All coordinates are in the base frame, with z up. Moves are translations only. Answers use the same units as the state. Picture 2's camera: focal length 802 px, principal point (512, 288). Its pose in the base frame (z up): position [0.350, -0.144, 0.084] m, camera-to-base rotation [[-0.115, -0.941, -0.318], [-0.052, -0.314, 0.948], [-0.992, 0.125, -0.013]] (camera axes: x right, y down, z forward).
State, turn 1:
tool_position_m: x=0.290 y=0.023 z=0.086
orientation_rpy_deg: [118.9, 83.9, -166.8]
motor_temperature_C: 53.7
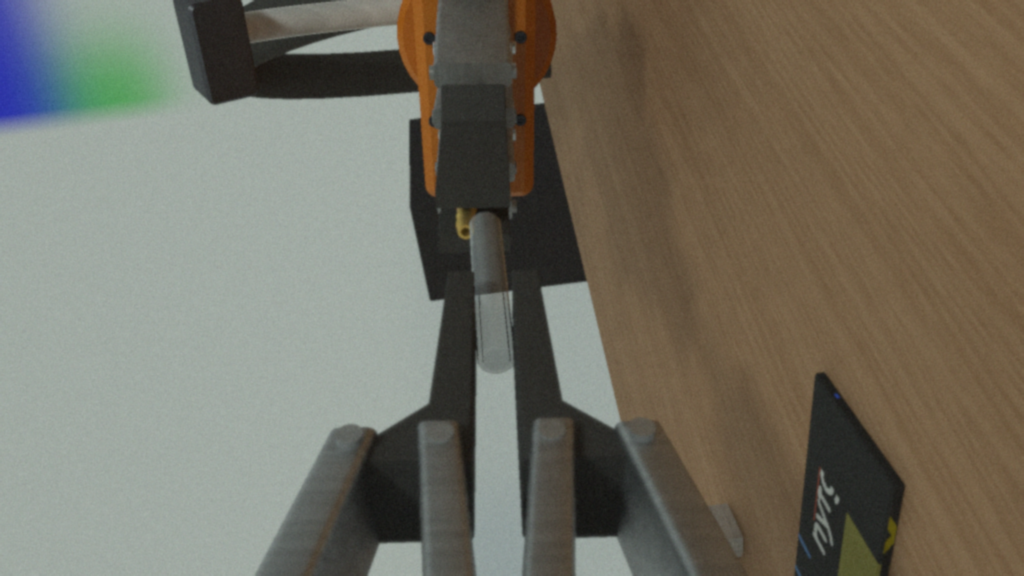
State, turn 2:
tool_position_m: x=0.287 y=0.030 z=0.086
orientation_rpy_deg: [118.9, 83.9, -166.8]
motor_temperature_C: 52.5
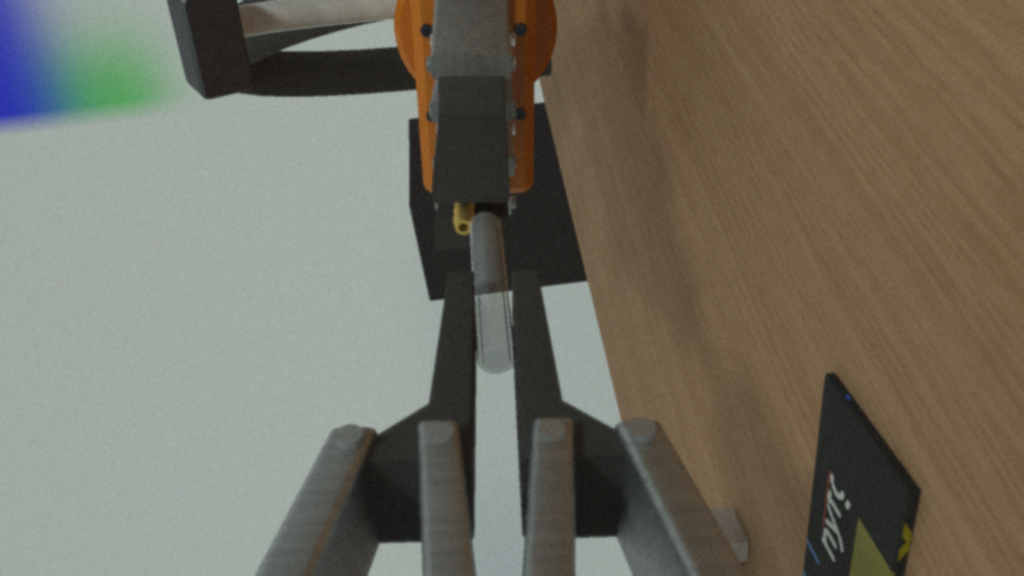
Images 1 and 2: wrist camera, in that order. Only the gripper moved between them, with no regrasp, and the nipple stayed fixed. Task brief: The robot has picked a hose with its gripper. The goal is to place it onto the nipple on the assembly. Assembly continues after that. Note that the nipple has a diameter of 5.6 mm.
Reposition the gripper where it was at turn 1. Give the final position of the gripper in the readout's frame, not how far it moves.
x=0.290 y=0.023 z=0.086

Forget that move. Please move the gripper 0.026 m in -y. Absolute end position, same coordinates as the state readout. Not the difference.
x=0.287 y=0.004 z=0.086
